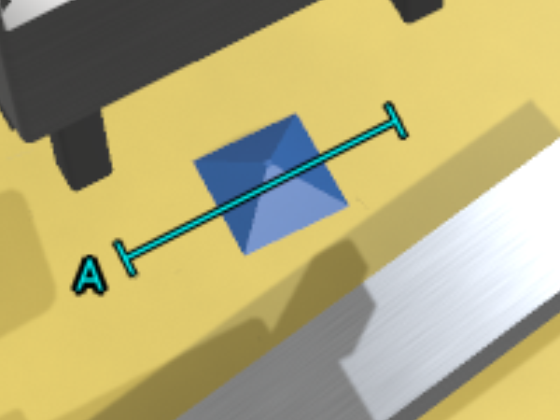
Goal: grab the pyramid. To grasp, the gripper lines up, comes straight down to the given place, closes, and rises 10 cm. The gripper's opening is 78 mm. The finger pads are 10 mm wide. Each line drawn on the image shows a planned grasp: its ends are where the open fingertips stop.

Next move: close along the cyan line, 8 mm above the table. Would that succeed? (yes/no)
no
